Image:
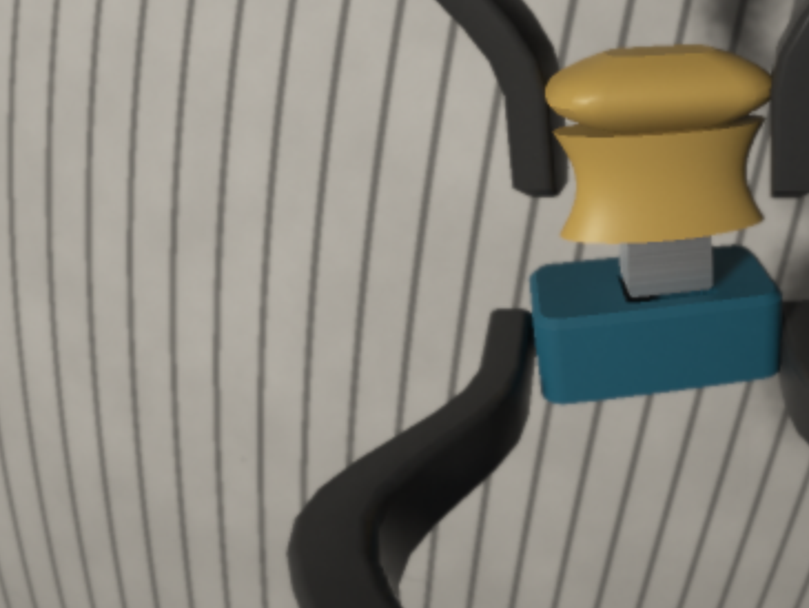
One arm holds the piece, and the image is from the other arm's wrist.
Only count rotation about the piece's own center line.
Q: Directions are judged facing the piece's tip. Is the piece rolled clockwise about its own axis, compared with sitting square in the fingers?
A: yes
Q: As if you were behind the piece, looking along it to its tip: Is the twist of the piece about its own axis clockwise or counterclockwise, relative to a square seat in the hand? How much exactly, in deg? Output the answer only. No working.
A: 18.5° counterclockwise
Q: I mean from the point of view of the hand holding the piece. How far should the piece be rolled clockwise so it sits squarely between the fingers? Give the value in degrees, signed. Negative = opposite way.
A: 18.5
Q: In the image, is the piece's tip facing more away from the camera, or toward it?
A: away
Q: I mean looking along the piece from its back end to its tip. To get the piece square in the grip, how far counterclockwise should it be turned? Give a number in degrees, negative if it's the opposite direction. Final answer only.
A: -18.5
